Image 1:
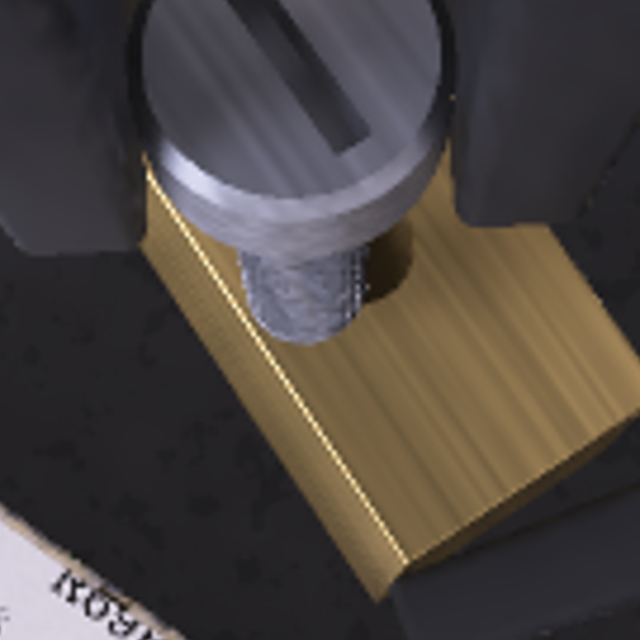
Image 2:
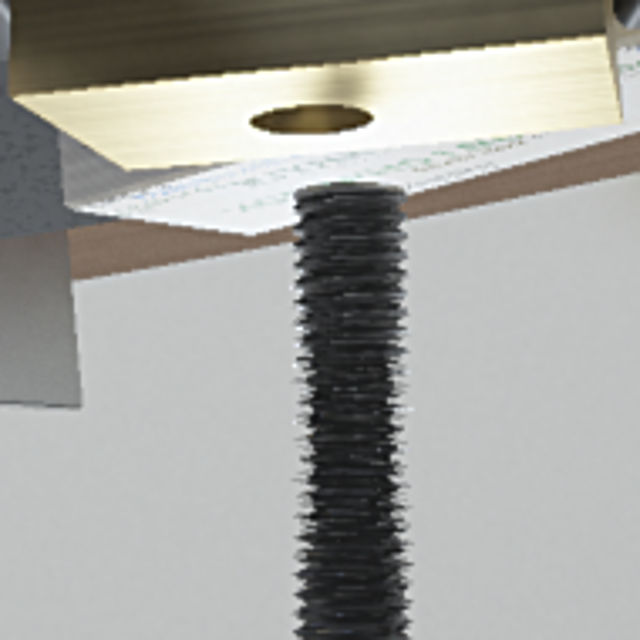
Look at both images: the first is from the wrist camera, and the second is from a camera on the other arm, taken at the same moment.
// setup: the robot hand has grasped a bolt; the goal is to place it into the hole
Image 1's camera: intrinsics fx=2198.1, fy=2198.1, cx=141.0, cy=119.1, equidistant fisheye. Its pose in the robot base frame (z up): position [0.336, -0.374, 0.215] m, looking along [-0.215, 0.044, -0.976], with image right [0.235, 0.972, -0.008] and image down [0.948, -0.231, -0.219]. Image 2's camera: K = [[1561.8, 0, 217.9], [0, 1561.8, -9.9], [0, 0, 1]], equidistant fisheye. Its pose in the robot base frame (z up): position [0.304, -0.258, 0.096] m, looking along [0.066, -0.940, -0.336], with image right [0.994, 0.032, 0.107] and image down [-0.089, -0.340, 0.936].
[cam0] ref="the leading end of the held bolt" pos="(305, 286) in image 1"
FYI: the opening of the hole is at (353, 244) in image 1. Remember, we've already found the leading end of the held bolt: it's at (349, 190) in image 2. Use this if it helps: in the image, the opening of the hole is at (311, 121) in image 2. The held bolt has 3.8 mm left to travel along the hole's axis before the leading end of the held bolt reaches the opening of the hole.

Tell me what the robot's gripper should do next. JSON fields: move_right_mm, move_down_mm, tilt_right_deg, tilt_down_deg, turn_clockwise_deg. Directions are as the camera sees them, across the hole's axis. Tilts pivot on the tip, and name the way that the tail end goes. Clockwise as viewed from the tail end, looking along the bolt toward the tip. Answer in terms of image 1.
{"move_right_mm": 3.4, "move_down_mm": -3.7, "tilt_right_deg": 3, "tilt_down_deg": 0, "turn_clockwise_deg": 0}

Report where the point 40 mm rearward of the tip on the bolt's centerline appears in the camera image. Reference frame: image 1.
(293, 88)

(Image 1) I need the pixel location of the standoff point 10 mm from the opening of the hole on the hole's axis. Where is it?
(362, 204)

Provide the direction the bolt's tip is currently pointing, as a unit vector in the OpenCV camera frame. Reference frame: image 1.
[0.09, 0.31, 0.95]

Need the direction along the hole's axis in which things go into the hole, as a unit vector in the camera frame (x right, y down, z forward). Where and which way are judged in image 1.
[0.03, 0.30, 0.95]

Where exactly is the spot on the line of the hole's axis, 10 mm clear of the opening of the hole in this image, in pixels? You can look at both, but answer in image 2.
(316, 273)

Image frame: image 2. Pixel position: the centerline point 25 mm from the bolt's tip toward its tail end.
(352, 566)

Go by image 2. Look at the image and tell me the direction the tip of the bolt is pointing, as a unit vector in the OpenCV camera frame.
[0.00, -0.96, 0.29]

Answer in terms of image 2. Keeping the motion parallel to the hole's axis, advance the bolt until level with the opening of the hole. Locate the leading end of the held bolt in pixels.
(347, 136)

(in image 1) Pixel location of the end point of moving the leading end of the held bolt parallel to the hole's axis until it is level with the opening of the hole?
(303, 299)

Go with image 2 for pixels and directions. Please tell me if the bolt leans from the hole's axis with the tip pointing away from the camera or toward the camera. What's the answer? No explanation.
Toward

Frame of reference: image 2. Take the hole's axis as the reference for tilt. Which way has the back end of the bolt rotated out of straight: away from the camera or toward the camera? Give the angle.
Away from the camera, 3°

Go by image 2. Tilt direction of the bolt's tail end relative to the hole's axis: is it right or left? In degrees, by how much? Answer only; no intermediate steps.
Left, 1°
